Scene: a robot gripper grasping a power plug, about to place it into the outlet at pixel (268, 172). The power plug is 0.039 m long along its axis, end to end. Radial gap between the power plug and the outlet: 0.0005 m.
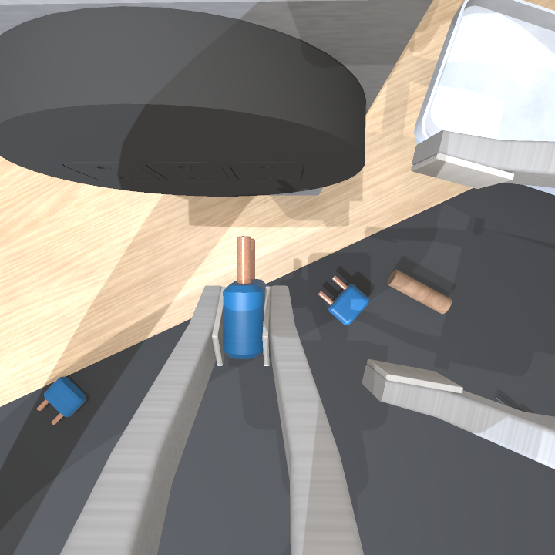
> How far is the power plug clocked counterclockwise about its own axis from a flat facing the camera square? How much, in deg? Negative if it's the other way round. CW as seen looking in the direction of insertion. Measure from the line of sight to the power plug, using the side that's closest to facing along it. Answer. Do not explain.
+6

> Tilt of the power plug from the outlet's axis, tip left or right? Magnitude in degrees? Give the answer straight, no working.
0°

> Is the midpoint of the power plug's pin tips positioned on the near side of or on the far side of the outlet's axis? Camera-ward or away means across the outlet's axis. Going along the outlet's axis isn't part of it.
Near side

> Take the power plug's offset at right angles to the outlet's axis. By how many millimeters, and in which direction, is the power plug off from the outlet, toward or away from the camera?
22.5 mm toward the camera
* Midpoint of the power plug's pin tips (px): [246, 237]
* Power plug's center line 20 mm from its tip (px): [247, 293]
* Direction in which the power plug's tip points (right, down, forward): [0.00, -1.00, -0.07]
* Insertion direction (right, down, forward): [0.00, -1.00, -0.07]
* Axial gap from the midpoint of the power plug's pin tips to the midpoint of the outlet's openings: 27.5 mm
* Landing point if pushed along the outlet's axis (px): [246, 158]
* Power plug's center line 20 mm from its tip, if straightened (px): [247, 293]
